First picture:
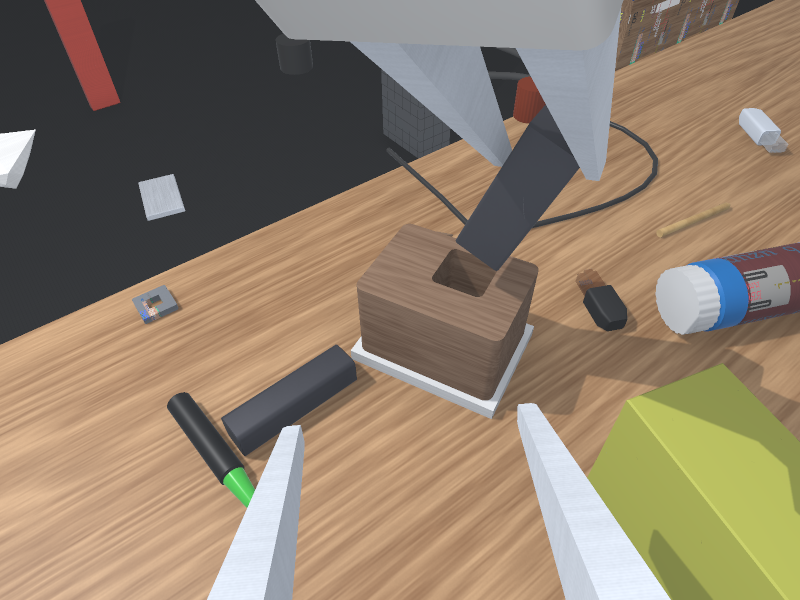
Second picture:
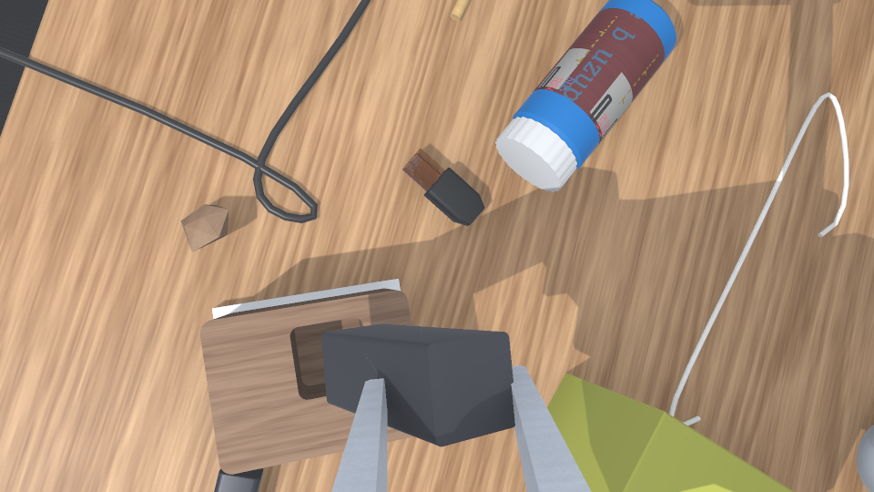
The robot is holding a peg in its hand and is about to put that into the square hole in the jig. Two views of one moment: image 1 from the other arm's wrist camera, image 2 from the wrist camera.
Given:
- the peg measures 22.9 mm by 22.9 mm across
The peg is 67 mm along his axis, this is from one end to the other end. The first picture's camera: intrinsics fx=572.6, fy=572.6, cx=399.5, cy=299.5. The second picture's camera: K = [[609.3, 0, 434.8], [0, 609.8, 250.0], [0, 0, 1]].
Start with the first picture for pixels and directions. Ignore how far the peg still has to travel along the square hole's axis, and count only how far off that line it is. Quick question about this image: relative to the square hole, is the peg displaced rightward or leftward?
It's displaced rightward.
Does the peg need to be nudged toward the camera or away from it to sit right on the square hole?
Away from it
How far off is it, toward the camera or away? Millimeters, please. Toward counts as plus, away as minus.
+2.7 mm
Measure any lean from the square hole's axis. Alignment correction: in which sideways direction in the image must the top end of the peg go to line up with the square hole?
Left
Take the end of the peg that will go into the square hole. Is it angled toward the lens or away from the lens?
Away from the lens
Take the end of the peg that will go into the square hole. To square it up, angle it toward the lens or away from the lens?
Toward the lens
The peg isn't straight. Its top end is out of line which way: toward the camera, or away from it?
toward
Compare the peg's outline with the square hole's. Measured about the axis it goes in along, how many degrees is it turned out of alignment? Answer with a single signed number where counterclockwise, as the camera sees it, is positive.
-4 degrees
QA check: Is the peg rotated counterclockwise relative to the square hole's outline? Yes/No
No
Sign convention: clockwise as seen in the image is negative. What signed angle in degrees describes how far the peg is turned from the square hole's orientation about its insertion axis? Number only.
-4
